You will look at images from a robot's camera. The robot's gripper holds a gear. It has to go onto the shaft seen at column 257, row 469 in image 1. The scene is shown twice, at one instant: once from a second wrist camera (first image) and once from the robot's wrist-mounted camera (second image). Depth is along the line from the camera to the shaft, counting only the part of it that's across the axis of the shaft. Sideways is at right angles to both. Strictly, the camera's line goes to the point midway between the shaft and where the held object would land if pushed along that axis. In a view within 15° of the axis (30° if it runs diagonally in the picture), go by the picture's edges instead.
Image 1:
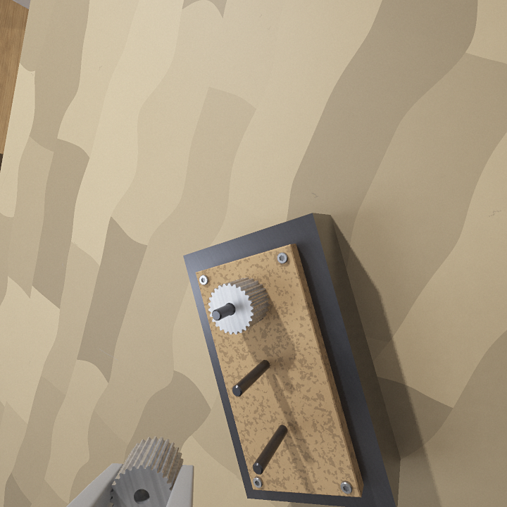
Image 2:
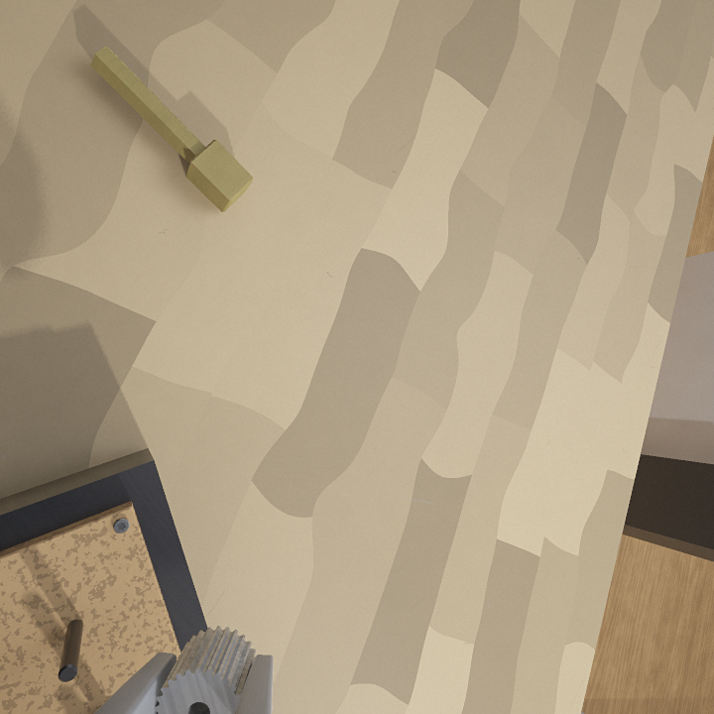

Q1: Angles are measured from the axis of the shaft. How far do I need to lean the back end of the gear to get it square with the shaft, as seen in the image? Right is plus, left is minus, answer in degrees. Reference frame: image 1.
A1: -19°
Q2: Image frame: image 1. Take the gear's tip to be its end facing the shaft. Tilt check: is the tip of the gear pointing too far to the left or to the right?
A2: left
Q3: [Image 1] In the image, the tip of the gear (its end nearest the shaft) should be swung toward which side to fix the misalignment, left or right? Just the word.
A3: right
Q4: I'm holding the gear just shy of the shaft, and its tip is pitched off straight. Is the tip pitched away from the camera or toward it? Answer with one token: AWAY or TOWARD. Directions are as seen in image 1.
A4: AWAY
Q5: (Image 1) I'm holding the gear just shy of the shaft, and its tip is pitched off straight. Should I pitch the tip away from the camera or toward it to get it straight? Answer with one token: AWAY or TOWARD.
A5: TOWARD
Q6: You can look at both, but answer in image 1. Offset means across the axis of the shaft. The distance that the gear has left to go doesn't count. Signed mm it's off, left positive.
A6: 34.2 mm
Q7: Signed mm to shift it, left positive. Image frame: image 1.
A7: -34.2 mm
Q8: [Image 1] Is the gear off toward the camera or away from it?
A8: away
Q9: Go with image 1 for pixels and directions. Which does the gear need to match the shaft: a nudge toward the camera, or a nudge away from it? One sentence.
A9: It needs a nudge toward the camera.
